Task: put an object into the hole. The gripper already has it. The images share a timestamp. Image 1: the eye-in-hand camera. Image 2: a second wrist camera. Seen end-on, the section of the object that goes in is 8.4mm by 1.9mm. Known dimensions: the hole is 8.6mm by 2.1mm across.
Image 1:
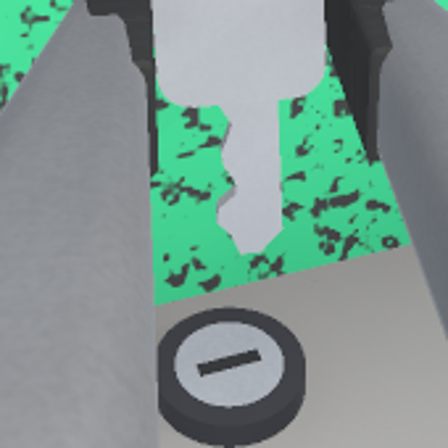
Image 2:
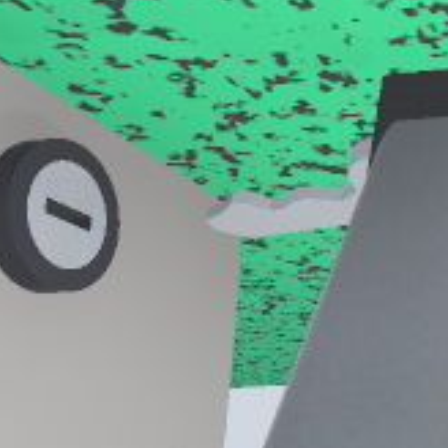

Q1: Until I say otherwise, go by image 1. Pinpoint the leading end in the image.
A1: [249, 248]

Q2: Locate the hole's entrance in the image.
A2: [229, 362]

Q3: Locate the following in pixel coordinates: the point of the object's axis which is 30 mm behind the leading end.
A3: [239, 32]

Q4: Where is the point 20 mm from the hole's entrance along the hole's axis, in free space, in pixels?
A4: [229, 237]

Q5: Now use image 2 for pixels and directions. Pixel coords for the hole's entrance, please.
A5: [69, 214]

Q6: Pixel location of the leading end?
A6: [212, 218]

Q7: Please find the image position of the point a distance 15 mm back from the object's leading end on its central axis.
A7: [321, 204]

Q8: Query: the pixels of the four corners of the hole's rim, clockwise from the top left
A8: [46, 196], [92, 217], [90, 232], [43, 212]

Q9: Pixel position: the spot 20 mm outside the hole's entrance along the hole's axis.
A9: [213, 203]

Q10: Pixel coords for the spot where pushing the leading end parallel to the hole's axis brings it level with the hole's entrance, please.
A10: [79, 229]

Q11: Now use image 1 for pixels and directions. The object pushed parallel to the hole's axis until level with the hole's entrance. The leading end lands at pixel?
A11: [248, 365]

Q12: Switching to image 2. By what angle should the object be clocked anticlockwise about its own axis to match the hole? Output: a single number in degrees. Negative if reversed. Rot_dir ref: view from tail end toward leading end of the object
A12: +13.5

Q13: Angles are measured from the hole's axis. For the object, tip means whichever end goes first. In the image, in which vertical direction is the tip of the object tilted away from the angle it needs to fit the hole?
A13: Down

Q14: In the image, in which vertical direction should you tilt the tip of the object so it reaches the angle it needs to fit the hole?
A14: Up

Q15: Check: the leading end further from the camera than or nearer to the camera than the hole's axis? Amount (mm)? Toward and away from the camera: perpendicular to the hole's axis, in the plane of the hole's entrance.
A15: further, 1.6 mm

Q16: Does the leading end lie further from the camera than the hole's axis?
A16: yes

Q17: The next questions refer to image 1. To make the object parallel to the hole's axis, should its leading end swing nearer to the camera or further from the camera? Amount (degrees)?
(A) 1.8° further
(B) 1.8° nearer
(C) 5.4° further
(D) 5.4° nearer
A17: A

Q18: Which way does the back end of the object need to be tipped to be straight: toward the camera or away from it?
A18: The back end needs to be tipped toward the camera.

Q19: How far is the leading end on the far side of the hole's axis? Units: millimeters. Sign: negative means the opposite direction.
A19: -0.5
